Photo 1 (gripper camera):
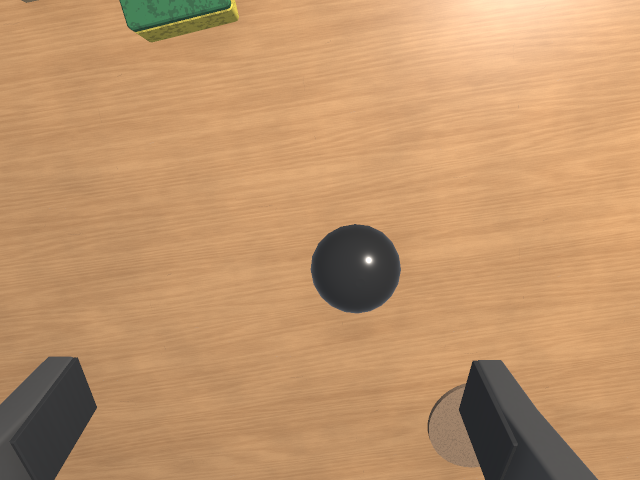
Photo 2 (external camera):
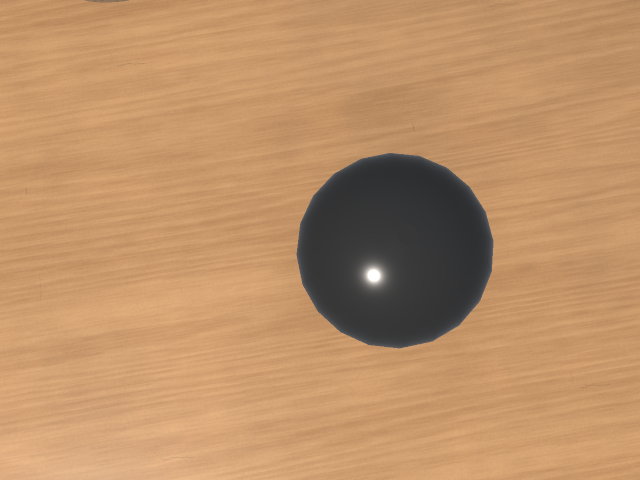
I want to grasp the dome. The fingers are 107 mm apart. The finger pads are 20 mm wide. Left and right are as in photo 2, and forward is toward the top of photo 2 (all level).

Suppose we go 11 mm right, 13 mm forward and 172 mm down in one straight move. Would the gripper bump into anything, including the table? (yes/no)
yes
